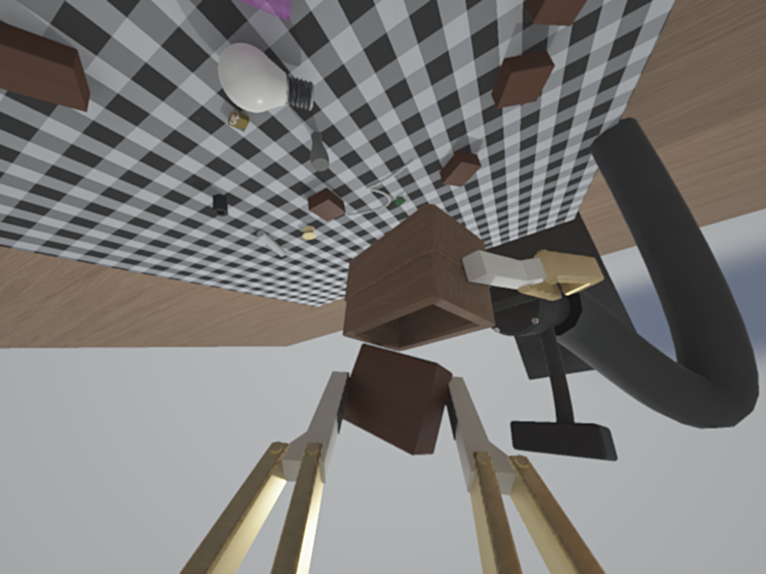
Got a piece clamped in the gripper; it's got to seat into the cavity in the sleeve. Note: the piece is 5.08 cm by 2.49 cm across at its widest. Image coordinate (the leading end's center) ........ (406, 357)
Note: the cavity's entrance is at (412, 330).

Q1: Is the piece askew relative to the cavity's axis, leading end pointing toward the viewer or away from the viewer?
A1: toward

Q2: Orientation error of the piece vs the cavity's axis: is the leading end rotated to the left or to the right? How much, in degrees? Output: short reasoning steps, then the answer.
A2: Leading end at (406, 357)
30 mm back along its center line: (390, 409)
If it were straight, that would be at (405, 412)
The difference has a component of 15.8 px to the left
At about 1.82 px/mm, that's 15.8 / 1.82 = 8.7 mm
Its back end leans asin(8.7 / 30) = 17° that way, so its leading end points to the right
So: 17 degrees right

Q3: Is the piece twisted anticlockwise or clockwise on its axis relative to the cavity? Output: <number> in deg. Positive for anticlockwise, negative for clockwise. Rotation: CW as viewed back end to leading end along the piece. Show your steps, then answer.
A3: Across its leading end, its midline runs from (374, 348) to (444, 367)
Matched to the cavity, that would run from (382, 352) to (436, 363)
So it's rolled about 20° clockwise
So: -20

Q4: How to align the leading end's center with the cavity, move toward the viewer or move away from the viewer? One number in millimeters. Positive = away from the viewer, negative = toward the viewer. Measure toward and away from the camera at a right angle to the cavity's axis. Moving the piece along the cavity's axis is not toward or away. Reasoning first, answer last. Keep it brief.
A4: Leading end at (406, 357), cavity at (412, 330)
Gap along the axis ≈ 9.8 mm
Pushed straight in, it lands at (406, 341)
Its miss has a component of 10.2 px away from the viewer
Scale that way ≈ 0.56 px/mm
Offset = 10.2 / 0.56 = 18.2 mm
So: -18.2

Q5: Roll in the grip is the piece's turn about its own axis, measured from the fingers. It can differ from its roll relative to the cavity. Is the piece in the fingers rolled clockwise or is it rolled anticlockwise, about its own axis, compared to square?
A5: anticlockwise
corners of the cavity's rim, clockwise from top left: (357, 335), (432, 306), (475, 325), (398, 347)
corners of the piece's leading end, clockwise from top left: (364, 343), (437, 362), (451, 372), (383, 352)
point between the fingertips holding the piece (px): (396, 382)
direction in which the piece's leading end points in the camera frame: [0.32, -0.89, 0.32]
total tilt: 19 degrees
